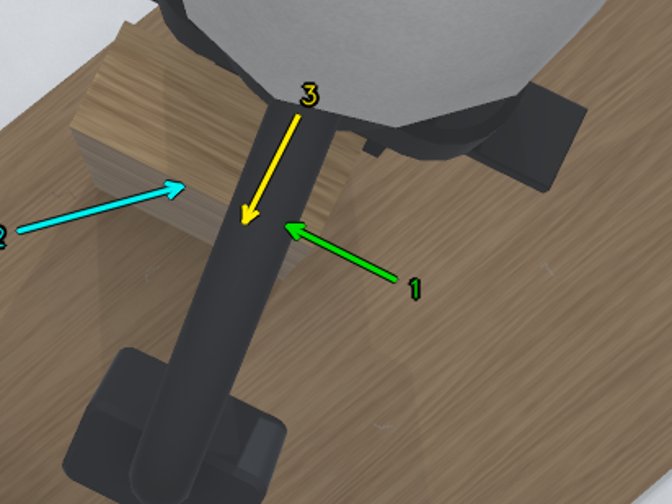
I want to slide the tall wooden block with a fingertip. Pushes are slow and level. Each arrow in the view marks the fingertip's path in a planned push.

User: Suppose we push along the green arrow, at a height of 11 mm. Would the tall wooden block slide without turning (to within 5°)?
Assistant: Yes.
